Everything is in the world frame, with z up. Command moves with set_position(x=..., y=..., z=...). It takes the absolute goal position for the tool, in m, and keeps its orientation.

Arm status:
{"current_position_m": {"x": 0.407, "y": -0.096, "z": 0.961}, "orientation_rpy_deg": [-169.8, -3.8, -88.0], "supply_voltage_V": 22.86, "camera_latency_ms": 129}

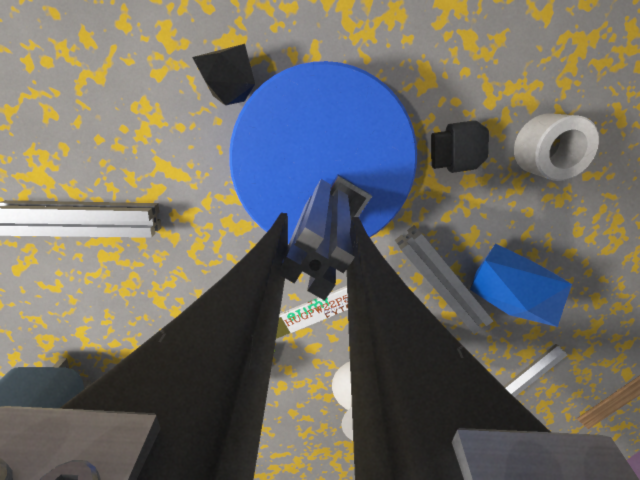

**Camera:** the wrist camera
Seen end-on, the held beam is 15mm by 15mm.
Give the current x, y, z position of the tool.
{"x": 0.407, "y": -0.096, "z": 0.961}
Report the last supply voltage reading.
22.86 V
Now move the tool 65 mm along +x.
set_position(x=0.472, y=-0.096, z=0.961)
